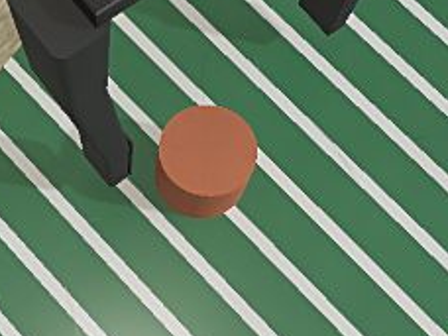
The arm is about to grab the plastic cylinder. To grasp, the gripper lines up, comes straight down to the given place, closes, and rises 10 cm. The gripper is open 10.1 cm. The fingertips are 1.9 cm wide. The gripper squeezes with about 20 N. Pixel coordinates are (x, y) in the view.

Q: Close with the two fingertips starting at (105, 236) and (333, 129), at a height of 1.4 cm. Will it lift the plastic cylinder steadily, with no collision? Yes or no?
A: Yes
